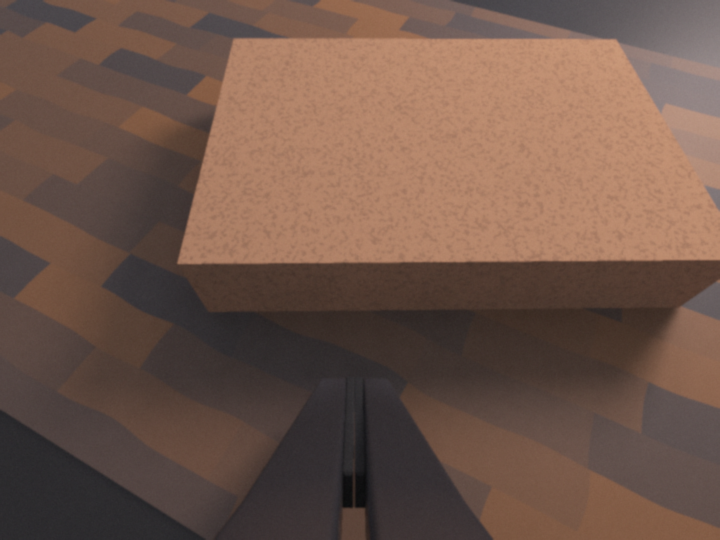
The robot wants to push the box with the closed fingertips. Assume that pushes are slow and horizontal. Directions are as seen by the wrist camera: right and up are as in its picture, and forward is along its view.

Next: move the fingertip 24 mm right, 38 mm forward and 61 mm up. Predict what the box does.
It slides along with almost no turn.
